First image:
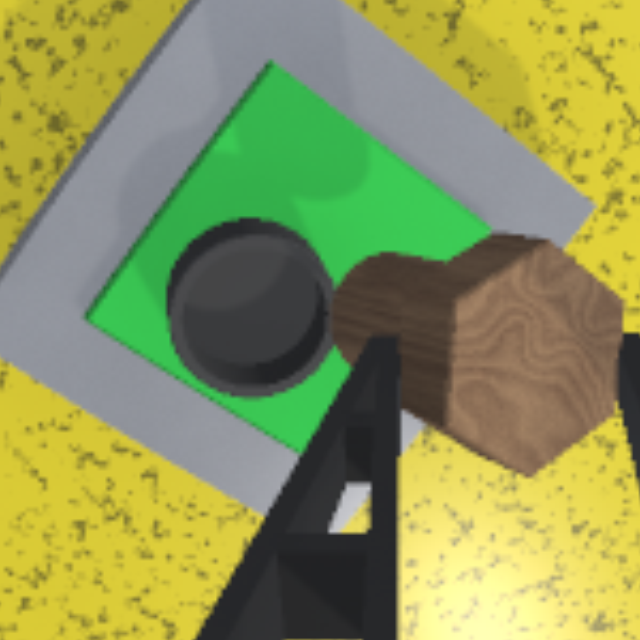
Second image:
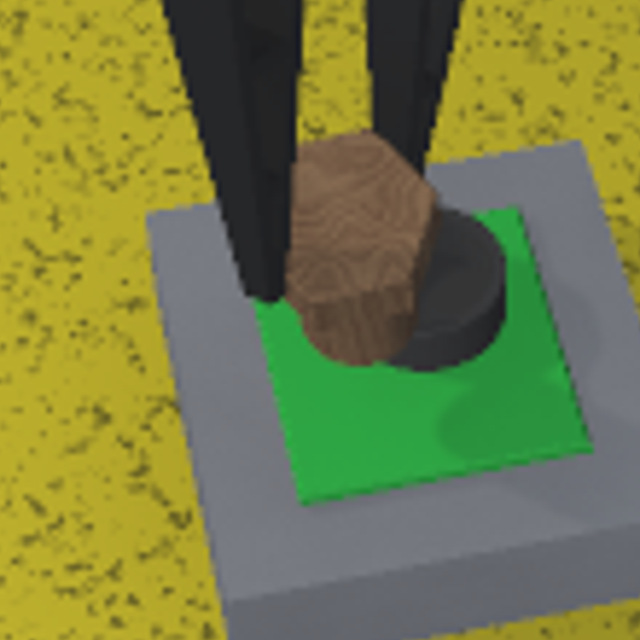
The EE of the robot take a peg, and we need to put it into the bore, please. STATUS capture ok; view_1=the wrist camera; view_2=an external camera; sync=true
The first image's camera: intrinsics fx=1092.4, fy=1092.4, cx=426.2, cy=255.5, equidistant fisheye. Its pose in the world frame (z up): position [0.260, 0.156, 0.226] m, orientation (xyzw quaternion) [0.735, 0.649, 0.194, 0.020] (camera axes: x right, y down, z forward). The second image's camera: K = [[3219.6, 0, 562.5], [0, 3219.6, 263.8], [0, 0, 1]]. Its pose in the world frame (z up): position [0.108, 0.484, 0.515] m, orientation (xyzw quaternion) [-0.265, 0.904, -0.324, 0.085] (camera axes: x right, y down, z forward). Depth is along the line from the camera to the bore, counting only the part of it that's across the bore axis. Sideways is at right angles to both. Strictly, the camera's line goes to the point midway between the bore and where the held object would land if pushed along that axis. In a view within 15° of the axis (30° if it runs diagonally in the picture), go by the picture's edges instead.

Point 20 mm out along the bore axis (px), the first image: (269, 360)
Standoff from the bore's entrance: 10.8 mm

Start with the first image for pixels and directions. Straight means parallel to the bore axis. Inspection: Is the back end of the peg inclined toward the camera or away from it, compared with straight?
The back end is inclined 3° toward the camera.

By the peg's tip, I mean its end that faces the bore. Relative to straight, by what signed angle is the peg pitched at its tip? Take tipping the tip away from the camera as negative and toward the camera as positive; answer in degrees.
-3°
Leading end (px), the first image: (387, 314)
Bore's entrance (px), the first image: (255, 319)
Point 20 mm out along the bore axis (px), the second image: (422, 198)
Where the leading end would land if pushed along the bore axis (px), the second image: (361, 346)
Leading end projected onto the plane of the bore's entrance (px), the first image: (374, 295)
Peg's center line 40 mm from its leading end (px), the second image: (343, 226)
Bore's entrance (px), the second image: (424, 266)
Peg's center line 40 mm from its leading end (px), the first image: (517, 354)
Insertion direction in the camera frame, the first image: [-0.26, -0.28, 0.92]

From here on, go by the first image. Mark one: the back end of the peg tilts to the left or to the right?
right

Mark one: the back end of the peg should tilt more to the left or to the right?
left
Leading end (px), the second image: (359, 310)
